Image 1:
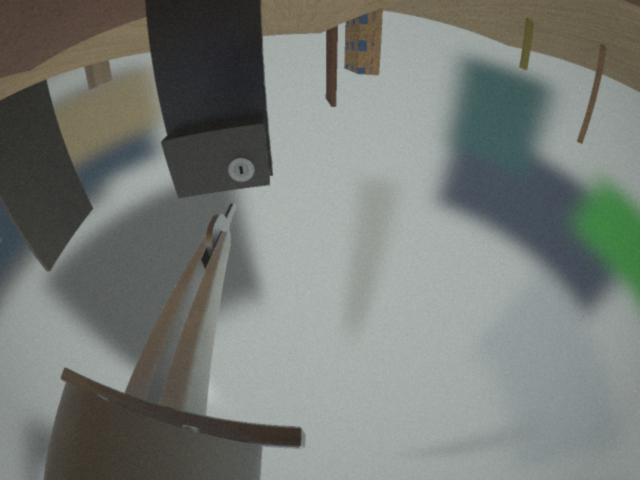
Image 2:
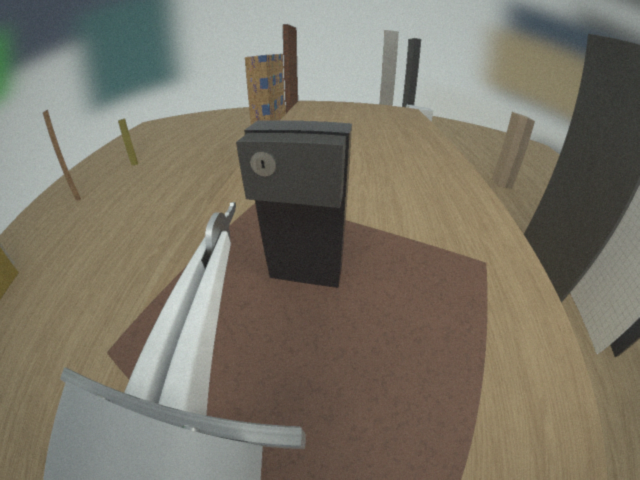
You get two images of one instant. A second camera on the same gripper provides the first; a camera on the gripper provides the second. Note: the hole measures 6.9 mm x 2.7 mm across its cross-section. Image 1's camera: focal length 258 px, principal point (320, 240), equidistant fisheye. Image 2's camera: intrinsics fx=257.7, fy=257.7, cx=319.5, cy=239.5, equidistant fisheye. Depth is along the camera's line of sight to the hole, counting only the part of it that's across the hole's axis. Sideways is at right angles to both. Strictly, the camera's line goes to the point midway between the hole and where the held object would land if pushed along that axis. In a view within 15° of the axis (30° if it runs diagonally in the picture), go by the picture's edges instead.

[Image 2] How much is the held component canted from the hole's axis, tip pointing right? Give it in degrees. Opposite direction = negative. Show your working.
Tip at (234, 203)
20 mm back along its center line: (224, 224)
If it were straight, that would be at (218, 223)
The difference has a component of 5.0 px right
At about 1.82 px/mm, that's 5.0 / 1.82 = 2.7 mm
Its tail end leans asin(2.7 / 20) = 8° that way, so its tip points left
Answer: -8
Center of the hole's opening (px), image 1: (241, 170)
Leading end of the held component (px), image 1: (234, 204)
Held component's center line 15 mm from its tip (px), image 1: (227, 220)
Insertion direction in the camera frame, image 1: [-0.18, -0.67, 0.73]
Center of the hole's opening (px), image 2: (262, 164)
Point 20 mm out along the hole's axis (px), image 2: (252, 176)
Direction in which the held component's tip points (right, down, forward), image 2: [0.00, -0.67, 0.74]
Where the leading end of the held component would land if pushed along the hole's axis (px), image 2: (263, 166)
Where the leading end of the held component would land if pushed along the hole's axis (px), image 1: (240, 168)
